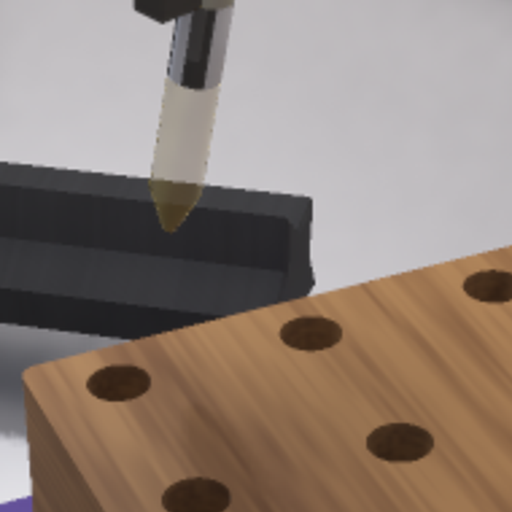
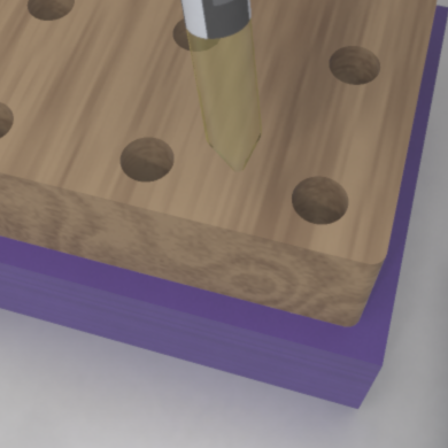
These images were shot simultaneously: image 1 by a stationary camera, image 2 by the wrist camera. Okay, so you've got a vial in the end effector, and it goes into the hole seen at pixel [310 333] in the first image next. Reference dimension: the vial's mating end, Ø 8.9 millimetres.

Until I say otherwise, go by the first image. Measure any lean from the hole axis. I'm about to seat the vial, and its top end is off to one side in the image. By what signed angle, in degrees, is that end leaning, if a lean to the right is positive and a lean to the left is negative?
10°
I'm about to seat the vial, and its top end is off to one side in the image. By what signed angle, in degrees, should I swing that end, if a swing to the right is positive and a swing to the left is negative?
-10°
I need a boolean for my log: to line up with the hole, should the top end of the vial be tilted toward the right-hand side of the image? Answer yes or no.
no
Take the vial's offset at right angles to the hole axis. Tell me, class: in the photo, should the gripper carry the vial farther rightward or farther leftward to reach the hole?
It should carry it farther rightward.
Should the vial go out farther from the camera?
No
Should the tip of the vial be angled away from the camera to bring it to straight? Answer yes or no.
no
